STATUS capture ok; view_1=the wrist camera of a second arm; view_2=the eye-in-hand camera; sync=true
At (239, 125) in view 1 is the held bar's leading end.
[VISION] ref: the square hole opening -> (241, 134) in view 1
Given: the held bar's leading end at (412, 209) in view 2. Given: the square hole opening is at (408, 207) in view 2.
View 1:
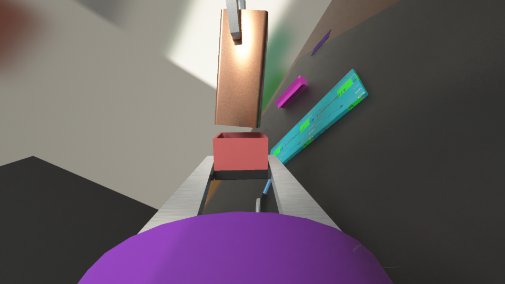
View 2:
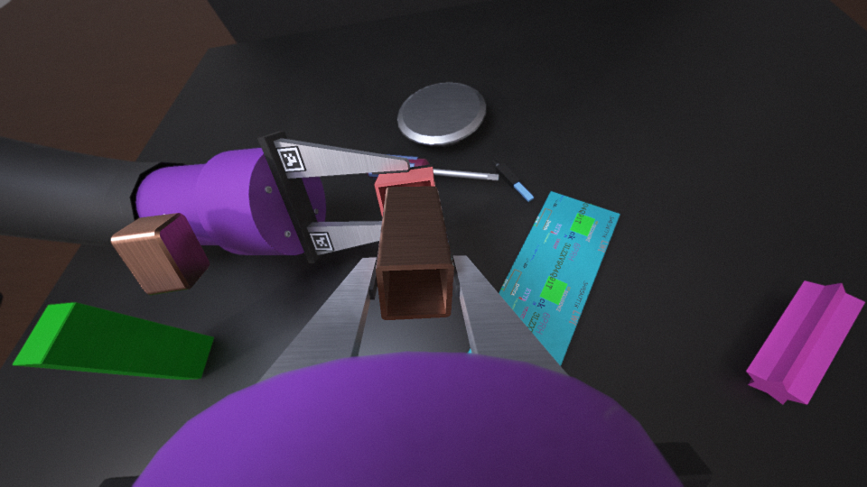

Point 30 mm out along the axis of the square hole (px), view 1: (240, 92)
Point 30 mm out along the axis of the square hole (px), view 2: (405, 230)
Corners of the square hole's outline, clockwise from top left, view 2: (378, 187), (430, 180), (437, 226), (389, 233)
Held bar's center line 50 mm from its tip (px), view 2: (414, 260)
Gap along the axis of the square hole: 6 mm
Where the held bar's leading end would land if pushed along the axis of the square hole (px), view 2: (413, 205)
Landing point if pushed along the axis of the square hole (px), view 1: (239, 134)
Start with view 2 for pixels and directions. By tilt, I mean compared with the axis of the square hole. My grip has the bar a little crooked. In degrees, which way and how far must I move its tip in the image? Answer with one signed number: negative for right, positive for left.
-4°
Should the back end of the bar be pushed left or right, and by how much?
Left, 4°
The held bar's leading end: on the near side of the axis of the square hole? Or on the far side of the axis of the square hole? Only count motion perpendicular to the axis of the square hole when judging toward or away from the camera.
Near side
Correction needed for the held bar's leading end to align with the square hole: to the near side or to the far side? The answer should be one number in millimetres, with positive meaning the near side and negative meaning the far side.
-2
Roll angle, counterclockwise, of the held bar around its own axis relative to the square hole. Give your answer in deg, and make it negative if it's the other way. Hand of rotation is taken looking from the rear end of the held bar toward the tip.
-8
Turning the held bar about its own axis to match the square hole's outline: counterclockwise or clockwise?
Counterclockwise
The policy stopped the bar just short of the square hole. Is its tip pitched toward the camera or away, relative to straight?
Its tip is pitched toward the camera.
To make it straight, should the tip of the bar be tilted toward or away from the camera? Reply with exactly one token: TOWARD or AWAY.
AWAY
